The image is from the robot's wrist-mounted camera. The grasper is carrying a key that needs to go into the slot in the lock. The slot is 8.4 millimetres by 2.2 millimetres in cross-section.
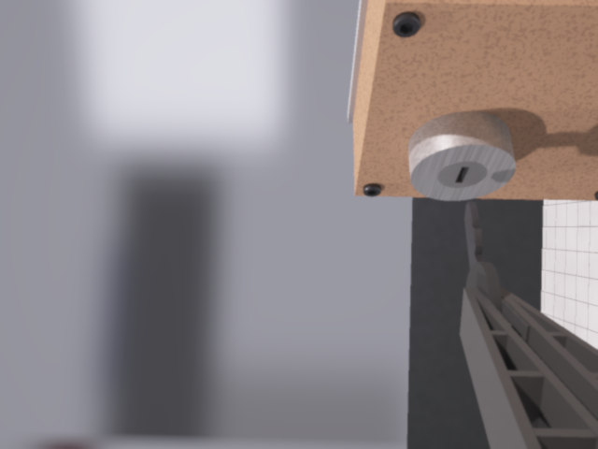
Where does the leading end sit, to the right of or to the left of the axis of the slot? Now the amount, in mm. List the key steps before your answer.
Leading end at (470, 203), slot at (462, 174)
Gap along the axis ≈ 9.0 mm
Pushed straight in, it lands at (467, 177)
Its miss has a component of 4.6 px to the right
Scale that way ≈ 3.56 px/mm
Offset = 4.6 / 3.56 = 1.3 mm
Answer: right, 1.3 mm
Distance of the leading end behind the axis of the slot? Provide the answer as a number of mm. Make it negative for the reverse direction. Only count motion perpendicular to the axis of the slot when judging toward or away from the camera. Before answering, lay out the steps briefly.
Leading end at (470, 203), slot at (462, 174)
Gap along the axis ≈ 9.0 mm
Pushed straight in, it lands at (467, 177)
Its miss has a component of 3.0 px away from the viewer
Scale that way ≈ 1.81 px/mm
Offset = 3.0 / 1.81 = 1.7 mm
Answer: +1.7
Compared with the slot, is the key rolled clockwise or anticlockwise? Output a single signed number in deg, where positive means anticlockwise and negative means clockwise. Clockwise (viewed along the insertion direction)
0
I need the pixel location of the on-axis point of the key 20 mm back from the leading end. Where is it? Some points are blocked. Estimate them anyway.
(478, 269)
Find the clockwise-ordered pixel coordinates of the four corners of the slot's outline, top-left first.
(461, 166), (469, 166), (462, 182), (454, 182)
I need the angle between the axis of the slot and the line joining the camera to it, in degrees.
58°
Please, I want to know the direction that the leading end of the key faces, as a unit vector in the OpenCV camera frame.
[0.02, -0.90, 0.43]
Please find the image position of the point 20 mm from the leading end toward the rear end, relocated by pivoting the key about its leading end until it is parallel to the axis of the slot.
(479, 267)
